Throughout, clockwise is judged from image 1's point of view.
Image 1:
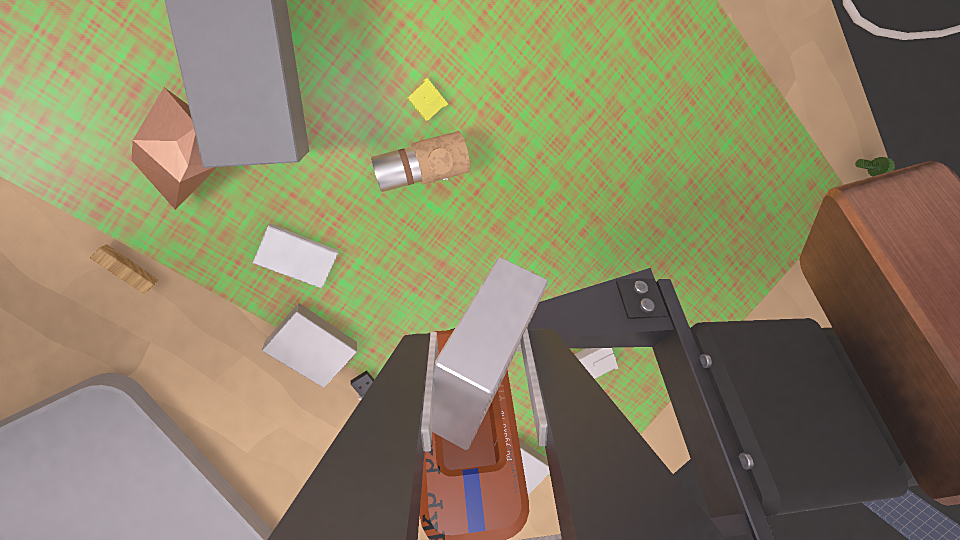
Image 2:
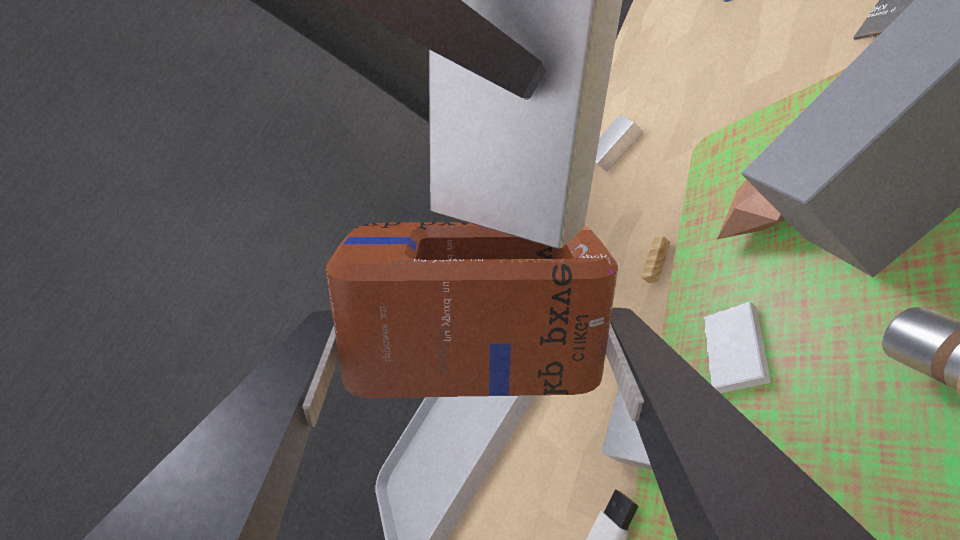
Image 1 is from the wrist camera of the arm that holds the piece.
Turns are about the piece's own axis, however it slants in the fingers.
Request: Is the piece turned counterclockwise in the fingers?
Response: no
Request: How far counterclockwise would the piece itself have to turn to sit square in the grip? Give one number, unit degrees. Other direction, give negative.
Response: 29
